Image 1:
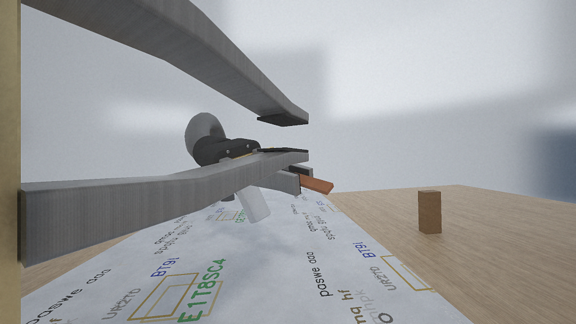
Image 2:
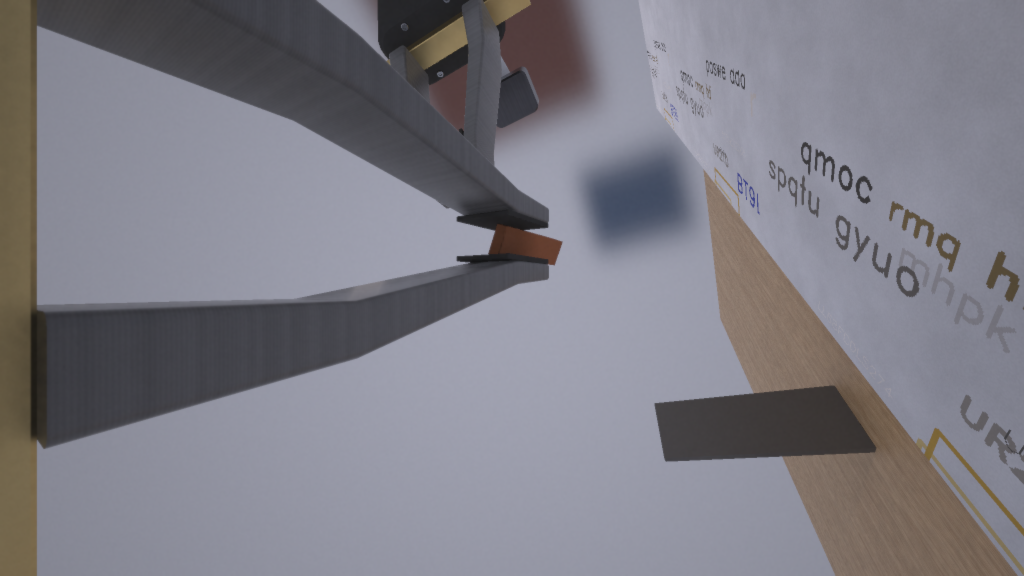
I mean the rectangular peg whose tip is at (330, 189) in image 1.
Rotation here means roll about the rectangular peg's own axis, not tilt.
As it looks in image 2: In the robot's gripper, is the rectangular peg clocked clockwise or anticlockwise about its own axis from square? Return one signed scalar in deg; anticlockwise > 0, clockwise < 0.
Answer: -21

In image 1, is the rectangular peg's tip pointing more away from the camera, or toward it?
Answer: Toward

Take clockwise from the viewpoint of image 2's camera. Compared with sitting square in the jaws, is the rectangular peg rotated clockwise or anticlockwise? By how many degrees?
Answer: Clockwise, 21 deg

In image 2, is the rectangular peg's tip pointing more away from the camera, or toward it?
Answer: Away

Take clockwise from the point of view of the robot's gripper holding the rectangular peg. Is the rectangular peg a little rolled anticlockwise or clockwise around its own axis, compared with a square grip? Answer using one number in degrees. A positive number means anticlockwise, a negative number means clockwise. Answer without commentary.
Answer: -21
